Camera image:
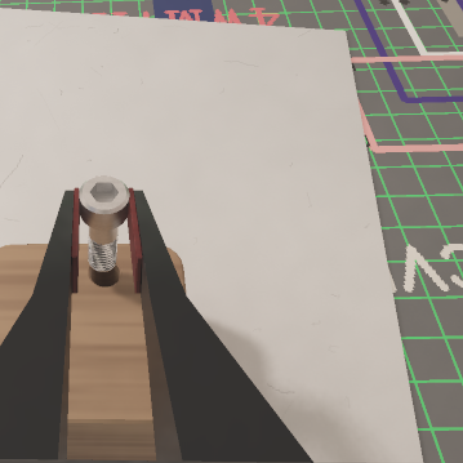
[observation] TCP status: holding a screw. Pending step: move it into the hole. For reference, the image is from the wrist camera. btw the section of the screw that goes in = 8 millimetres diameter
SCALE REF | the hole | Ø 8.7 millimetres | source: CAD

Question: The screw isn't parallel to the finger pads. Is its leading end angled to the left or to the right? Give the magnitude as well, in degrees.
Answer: 0°

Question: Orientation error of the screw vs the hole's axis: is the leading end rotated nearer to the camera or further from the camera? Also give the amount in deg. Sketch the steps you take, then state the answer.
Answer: If it were straight, the screw would be seen about 32° from end-on
It's seen about 33° from end-on
Its rear end leans 33 - 32 = 1° further from the camera, so its leading end points nearer to the camera
So: 1° nearer
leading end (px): (102,260)
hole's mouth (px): (105,272)
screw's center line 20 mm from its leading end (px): (103,217)
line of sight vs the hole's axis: 31°
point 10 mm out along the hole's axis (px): (105,253)

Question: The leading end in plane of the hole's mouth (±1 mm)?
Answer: no
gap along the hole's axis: 7.1 mm
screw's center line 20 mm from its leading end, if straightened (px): (102,218)
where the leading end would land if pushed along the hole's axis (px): (102,273)
